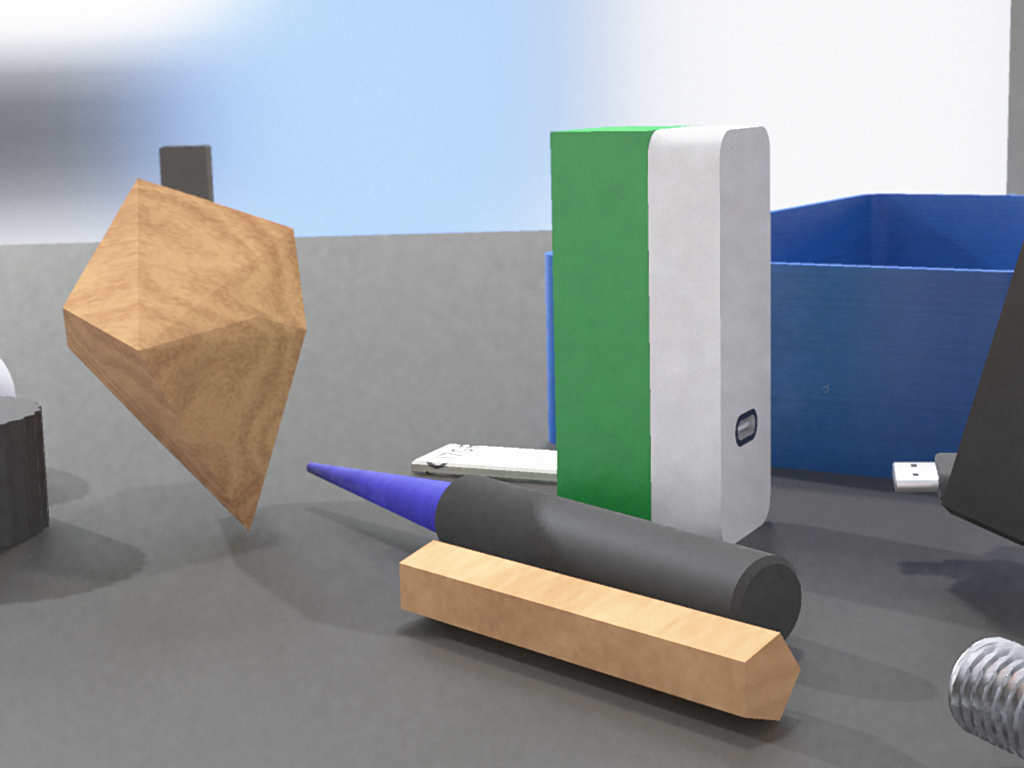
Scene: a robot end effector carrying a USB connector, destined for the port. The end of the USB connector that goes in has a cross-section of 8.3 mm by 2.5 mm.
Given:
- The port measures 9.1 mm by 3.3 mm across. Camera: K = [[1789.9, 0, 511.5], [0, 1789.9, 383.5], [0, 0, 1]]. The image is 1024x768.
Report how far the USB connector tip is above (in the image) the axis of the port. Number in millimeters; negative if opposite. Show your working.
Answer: Tip at (893,477), port at (746,427)
Gap along the axis ≈ 27.0 mm
Pushed straight in, it lands at (737,465)
Its miss has a component of 38.1 px down in the image
Scale that way ≈ 5.83 px/mm
Offset = 38.1 / 5.83 = 6.5 mm
So: -6.5
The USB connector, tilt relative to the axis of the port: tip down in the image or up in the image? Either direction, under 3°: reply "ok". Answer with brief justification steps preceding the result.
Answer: Tip at (893,477)
10 mm back along its center line: (956,476)
If it were straight, that would be at (955,482)
The difference has a component of 5.4 px up in the image
At about 6.17 px/mm, that's 5.4 / 6.17 = 0.9 mm
Its back end leans asin(0.9 / 10) = 5° that way, so its tip points down in the image
So: Down
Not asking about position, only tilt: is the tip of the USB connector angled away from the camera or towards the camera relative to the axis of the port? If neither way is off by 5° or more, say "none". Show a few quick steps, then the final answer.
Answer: If it were straight, the USB connector would be seen about 76° from end-on
It's seen about 94° from end-on
Its back end leans 94 - 76 = 18° away from the camera, so its tip points towards the camera
So: Towards
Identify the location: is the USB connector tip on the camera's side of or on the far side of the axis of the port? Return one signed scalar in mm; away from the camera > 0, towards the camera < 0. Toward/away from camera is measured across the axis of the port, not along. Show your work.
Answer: Tip at (893,477), port at (746,427)
Gap along the axis ≈ 27.0 mm
Pushed straight in, it lands at (737,465)
Its miss has a component of 5.9 px towards the camera
Scale that way ≈ 1.93 px/mm
Offset = 5.9 / 1.93 = 3.1 mm
So: -3.1
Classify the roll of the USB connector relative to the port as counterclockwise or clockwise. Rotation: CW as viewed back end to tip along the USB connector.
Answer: Counterclockwise
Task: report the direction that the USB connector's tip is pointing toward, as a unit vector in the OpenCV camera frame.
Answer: [-0.99, 0.02, 0.15]
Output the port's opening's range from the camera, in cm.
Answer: 31.1 cm
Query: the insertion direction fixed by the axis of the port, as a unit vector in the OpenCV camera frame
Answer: [-0.89, -0.06, 0.45]
